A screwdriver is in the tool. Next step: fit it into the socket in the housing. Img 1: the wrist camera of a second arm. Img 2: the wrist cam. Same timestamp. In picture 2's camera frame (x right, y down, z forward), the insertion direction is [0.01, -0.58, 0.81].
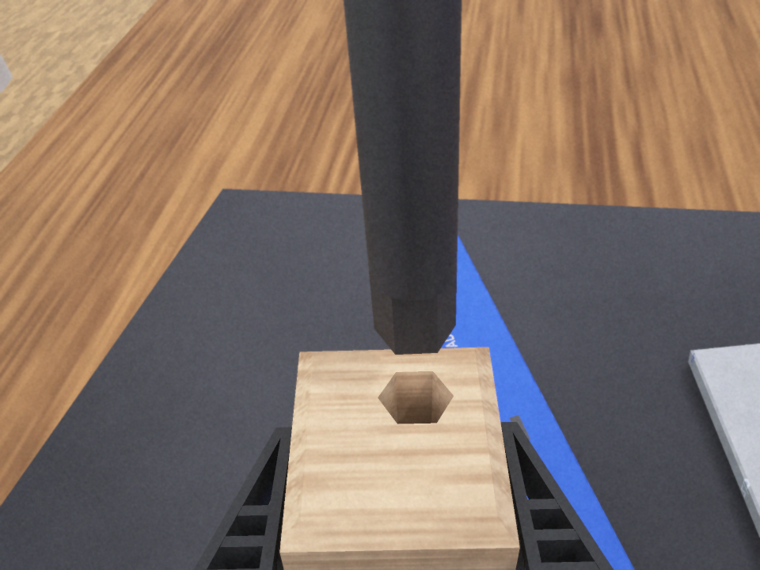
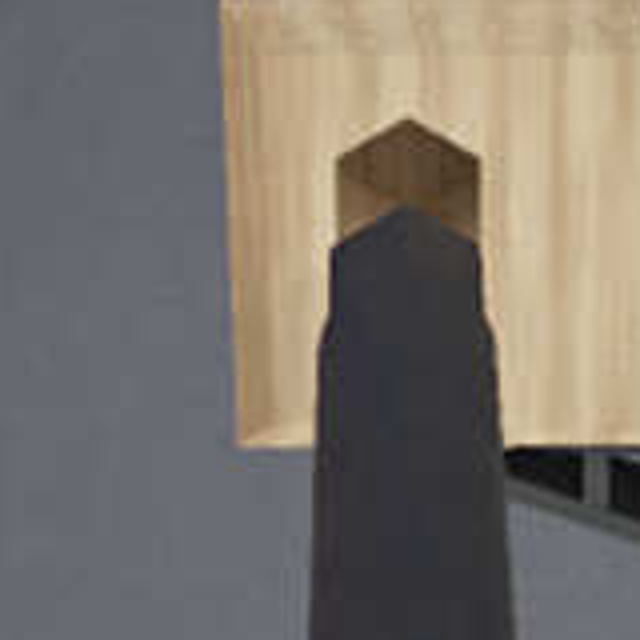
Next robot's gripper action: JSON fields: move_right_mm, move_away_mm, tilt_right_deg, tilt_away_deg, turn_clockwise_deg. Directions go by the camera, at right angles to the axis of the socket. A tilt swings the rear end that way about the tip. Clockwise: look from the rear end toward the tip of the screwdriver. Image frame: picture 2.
{"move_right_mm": -0.1, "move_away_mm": -0.1, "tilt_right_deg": -1, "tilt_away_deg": -2, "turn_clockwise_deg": 0}
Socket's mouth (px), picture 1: (415, 396)
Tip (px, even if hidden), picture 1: (415, 330)
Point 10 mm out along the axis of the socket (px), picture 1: (415, 345)
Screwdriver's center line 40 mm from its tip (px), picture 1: (402, 6)
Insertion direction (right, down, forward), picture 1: [0.03, 0.74, 0.68]
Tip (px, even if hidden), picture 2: (406, 283)
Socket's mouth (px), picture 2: (408, 200)
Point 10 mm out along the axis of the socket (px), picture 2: (405, 263)
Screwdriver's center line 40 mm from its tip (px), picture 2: (411, 620)
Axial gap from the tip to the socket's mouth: 12.8 mm
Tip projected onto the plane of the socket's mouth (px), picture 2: (409, 201)
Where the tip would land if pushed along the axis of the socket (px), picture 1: (415, 397)
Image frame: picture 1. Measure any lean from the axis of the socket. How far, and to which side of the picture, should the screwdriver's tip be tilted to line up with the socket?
2° to the left
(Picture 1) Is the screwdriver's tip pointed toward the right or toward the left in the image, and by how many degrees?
Toward the right, 2°
